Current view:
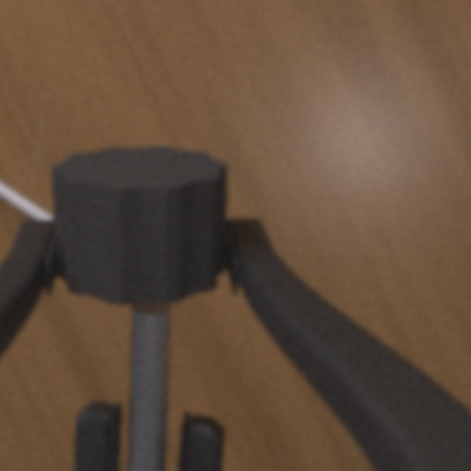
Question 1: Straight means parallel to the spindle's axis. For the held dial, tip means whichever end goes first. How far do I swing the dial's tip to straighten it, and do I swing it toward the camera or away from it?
3°, toward the camera

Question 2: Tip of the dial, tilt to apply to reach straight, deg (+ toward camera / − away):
3°

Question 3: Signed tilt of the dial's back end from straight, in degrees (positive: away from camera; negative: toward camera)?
-3°

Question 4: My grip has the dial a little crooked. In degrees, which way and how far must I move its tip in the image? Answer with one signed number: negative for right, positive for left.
2°

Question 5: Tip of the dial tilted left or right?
Right

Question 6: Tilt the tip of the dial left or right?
Left

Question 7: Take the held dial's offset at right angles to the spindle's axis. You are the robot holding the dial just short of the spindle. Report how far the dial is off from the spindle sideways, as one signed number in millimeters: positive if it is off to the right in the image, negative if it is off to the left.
-1.9 mm

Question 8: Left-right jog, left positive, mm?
-1.9 mm

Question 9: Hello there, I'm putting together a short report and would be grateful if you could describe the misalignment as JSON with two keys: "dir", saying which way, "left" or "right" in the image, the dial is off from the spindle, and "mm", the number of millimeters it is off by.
{"dir": "left", "mm": 1.9}
